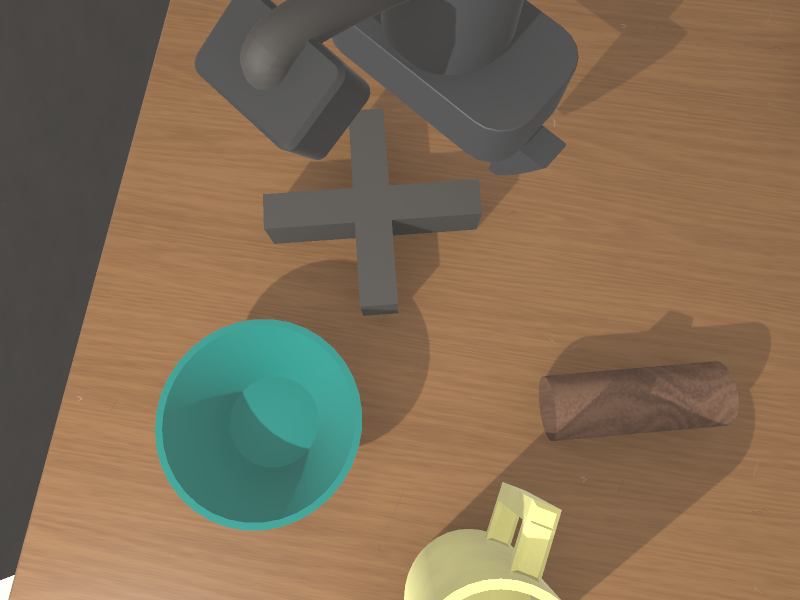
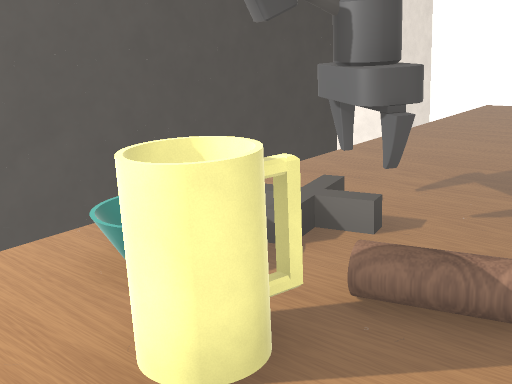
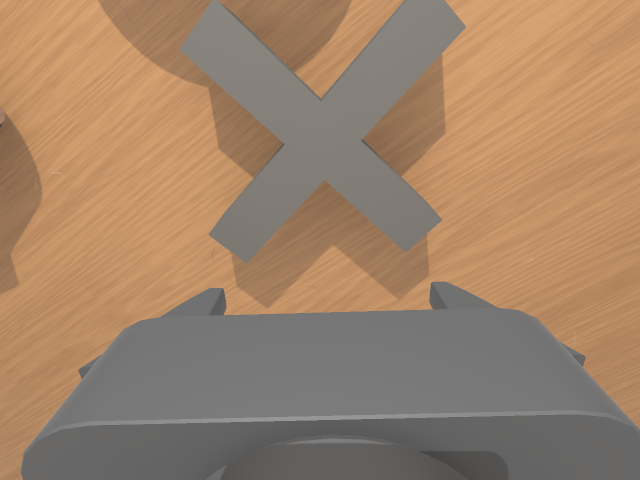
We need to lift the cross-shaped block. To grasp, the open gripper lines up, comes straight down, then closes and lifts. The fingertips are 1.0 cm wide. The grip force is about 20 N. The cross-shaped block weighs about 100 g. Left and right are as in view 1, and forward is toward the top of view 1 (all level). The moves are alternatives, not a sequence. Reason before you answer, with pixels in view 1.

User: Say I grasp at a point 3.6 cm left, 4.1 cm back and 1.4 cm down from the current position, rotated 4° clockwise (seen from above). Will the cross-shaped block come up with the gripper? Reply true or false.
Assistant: Open fingertips: [320, 153] and [420, 249]
Their height above the table: 3.6 cm
Way in: clear.
Between the pads: nothing. They close 0.9 cm short of it.
Answer: false

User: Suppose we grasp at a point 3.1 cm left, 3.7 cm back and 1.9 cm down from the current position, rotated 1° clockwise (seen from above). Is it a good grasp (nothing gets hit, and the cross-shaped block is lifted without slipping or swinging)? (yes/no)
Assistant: Open fingertips: [328, 153] and [431, 243]
Their height above the table: 3.0 cm
Way in: clear.
Between the pads: nothing. They close 0.3 cm short of it.
Answer: no
